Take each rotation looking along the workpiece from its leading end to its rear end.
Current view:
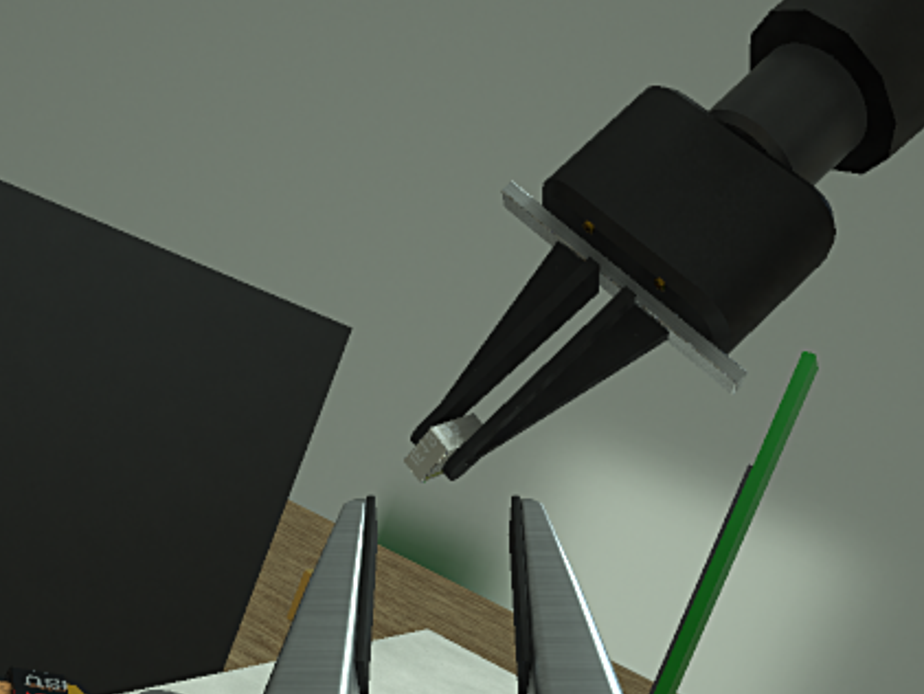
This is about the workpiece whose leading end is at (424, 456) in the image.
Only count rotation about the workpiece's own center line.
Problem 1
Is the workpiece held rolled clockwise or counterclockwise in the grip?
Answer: clockwise
